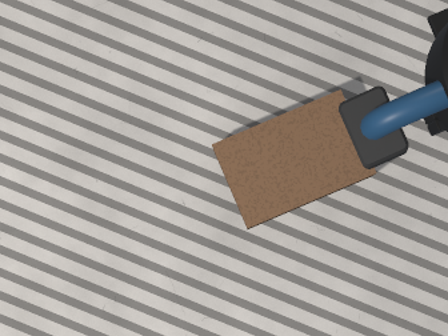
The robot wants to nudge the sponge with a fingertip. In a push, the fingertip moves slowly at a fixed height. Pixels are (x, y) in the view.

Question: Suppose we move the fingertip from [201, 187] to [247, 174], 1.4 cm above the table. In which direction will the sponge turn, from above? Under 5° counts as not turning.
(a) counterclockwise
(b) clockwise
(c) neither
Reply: c
